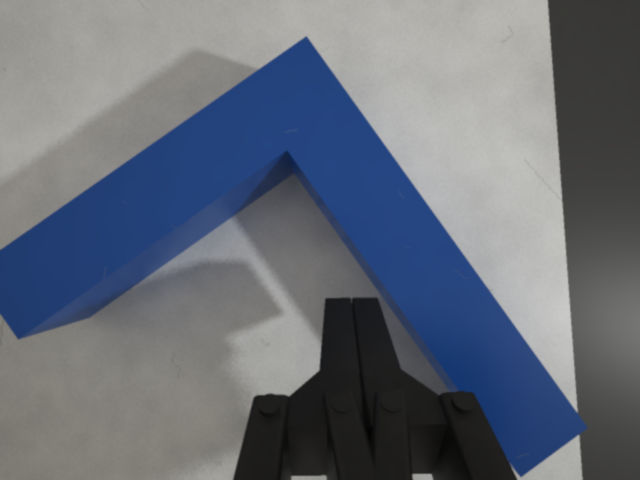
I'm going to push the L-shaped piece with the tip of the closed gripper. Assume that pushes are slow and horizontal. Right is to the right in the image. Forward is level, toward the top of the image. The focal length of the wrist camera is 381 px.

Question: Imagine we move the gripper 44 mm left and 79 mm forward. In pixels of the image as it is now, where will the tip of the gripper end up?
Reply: (207, 66)

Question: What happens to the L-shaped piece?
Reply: It slides along with almost no turn.

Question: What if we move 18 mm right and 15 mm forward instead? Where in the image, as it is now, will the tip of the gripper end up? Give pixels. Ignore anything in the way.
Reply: (409, 274)
